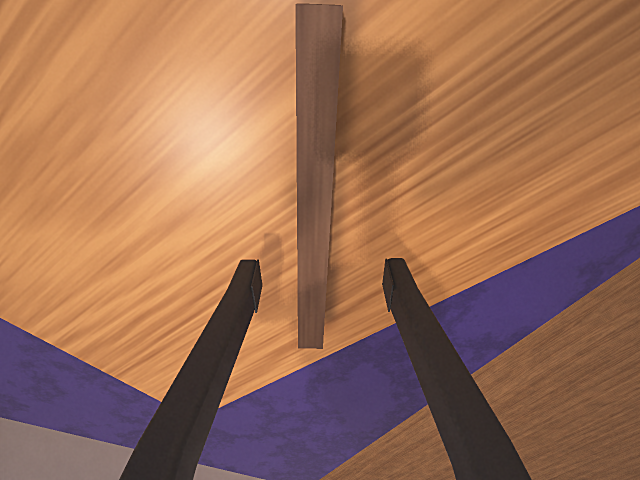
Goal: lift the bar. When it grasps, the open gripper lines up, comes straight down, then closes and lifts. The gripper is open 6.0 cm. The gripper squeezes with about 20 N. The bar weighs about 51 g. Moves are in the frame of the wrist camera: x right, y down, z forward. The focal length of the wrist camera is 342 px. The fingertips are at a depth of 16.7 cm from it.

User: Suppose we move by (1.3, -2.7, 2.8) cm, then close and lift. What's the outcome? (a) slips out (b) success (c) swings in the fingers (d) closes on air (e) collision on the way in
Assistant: b
